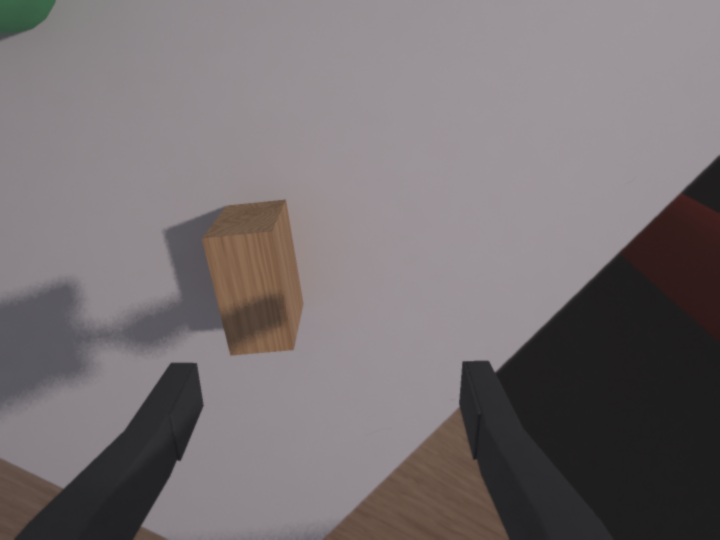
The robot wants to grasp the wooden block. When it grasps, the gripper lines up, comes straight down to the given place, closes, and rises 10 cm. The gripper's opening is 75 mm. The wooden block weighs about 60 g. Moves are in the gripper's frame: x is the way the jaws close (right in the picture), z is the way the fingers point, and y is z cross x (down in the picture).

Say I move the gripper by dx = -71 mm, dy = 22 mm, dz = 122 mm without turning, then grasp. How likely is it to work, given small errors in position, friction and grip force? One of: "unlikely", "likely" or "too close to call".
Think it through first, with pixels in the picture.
Open fingertips: [131, 277] and [278, 276]
Their height above the table: 29 mm
Way in: a finger hits the wooden block at [272, 279].
Answer: unlikely

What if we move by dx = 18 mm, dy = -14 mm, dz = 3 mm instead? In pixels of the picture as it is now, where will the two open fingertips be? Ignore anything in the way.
[261, 335] and [526, 333]

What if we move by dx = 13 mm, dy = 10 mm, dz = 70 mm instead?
[280, 302] and [461, 301]
